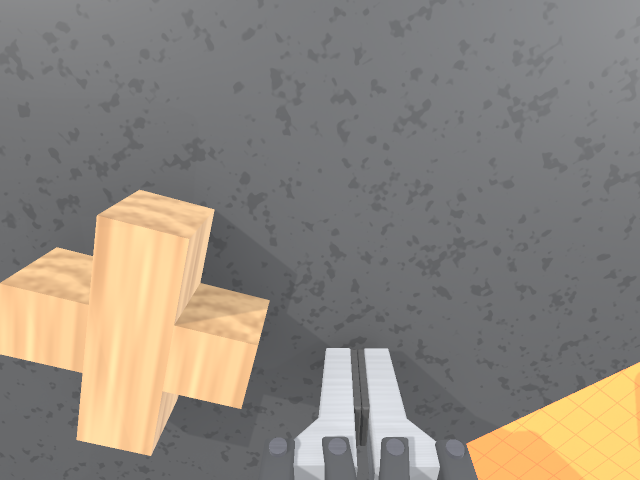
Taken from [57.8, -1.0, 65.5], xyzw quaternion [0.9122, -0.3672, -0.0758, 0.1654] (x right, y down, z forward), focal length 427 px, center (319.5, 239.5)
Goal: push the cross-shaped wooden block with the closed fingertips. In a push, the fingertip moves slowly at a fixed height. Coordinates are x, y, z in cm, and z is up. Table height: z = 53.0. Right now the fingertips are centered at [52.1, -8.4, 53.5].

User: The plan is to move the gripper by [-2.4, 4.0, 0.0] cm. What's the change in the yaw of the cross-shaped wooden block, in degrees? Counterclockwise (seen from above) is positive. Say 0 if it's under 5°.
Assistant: 0
